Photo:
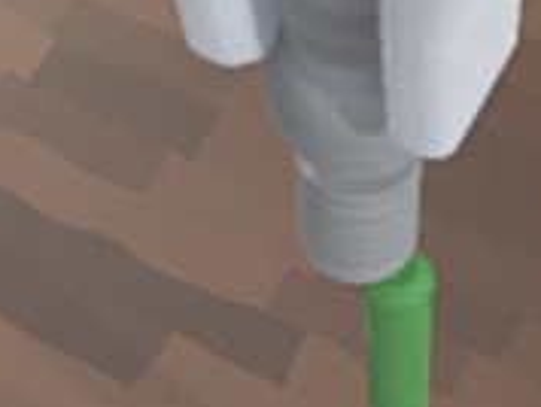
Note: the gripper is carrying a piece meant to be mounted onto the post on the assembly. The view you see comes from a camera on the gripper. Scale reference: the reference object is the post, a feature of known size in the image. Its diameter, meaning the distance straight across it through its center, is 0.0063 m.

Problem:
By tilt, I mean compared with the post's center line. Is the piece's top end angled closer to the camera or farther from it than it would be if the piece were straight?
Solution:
It's angled farther from the camera.

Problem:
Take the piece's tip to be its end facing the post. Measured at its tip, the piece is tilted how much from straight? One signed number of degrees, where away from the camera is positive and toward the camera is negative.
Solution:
-3°

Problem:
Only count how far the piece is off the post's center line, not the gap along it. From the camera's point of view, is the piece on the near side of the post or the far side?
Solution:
The far side.

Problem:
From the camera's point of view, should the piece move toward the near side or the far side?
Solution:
Toward the near side.

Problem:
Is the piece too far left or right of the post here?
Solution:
left

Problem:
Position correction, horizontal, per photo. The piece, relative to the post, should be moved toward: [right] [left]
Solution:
Right
